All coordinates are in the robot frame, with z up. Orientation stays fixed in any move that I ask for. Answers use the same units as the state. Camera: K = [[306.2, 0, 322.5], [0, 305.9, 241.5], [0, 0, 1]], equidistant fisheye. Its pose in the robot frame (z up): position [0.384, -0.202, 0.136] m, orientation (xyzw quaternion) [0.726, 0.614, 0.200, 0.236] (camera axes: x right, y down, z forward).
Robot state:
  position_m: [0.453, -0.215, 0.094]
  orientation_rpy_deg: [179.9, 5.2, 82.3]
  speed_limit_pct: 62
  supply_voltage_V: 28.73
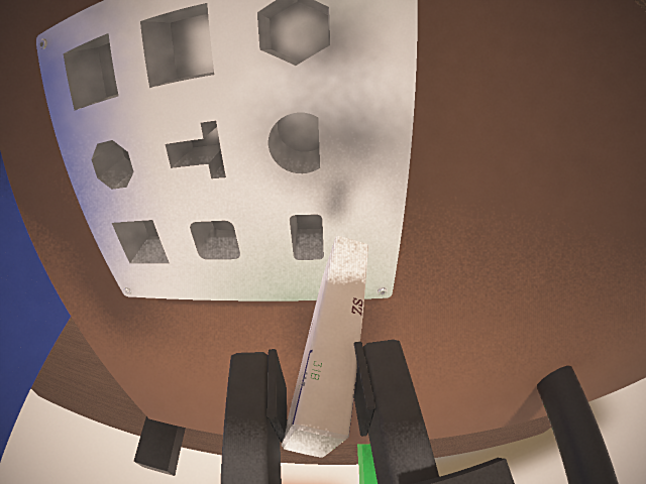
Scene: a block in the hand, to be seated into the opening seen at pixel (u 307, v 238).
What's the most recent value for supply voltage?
28.73 V
